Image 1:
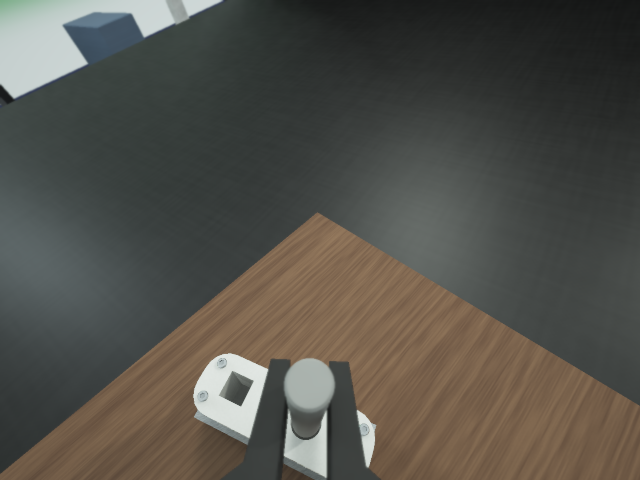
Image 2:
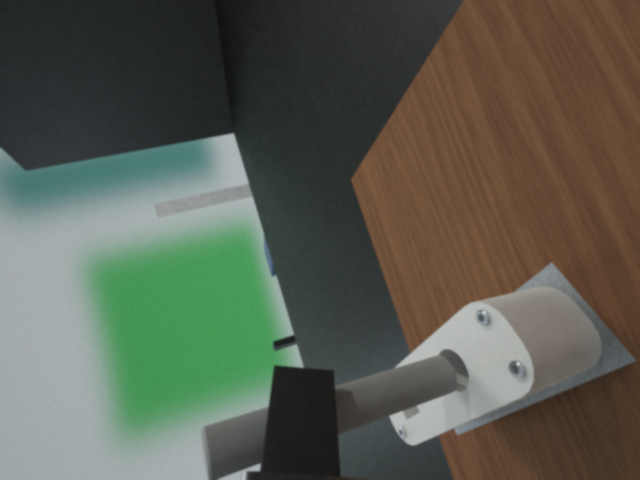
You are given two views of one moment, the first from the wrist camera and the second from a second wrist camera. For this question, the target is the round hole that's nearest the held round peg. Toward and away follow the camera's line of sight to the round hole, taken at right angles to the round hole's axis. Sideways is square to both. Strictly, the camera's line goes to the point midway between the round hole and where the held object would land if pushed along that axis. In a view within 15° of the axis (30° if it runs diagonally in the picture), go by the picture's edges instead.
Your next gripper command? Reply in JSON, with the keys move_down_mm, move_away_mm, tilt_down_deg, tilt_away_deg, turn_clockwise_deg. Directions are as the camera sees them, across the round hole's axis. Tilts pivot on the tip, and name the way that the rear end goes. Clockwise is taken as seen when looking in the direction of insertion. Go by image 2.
{"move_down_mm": -0.2, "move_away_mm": 0.1, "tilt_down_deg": 0, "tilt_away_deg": 1, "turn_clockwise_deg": 0}
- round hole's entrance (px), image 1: (306, 421)
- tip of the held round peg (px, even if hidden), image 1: (306, 421)
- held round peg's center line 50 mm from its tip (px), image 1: (308, 398)
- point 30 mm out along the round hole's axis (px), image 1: (306, 410)
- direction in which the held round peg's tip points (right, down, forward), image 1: [-0.05, 0.58, 0.81]
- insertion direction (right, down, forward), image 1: [-0.04, 0.59, 0.81]
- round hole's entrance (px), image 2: (452, 370)
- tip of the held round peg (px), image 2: (444, 373)
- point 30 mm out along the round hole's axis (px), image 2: (367, 398)
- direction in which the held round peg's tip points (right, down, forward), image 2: [0.91, -0.10, 0.41]
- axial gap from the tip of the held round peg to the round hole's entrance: 3 mm
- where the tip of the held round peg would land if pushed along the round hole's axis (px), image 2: (453, 370)
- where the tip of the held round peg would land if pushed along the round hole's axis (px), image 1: (306, 422)
